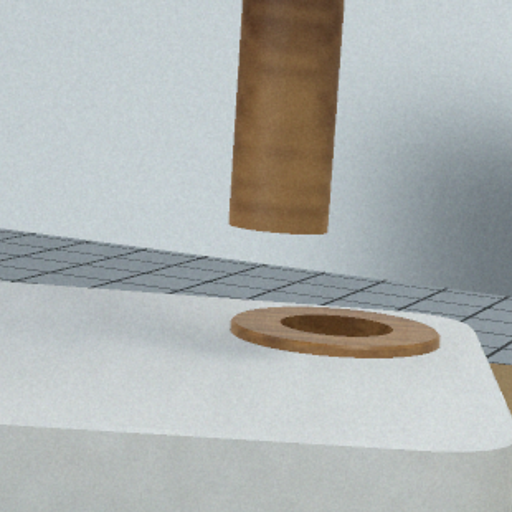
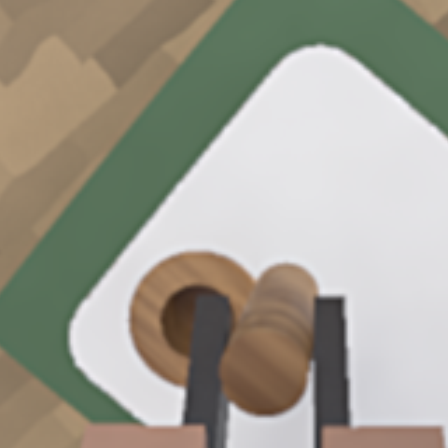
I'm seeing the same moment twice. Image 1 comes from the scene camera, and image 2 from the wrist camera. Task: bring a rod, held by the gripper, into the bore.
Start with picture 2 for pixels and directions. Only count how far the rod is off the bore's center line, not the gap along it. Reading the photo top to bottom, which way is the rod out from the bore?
Toward the top
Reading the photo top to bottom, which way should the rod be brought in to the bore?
Toward the bottom
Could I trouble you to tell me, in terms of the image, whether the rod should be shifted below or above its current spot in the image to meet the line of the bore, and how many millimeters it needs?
Below, 8.5 mm
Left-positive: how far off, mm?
-18.1 mm
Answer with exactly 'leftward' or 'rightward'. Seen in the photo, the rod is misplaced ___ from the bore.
rightward
